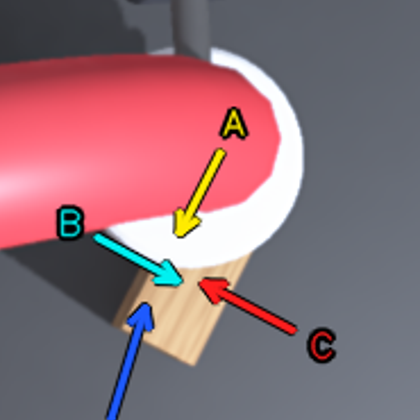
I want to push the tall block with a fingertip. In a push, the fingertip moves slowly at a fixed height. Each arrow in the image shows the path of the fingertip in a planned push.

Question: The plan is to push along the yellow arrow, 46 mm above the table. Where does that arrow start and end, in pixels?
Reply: From [220, 152] to [179, 232]

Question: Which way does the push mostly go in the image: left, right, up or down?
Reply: down

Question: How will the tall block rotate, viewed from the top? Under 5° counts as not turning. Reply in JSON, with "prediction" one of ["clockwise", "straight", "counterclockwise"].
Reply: {"prediction": "counterclockwise"}
